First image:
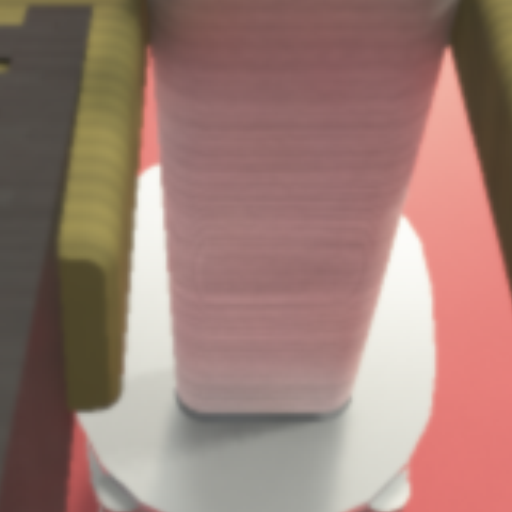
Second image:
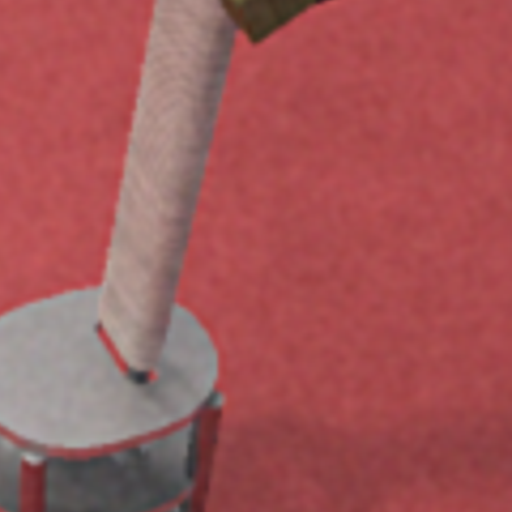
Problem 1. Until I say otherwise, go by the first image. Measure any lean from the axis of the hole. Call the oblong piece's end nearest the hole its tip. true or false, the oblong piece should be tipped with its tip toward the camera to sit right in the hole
true

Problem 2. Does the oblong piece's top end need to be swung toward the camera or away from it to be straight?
The top end needs to be swung away from the camera.
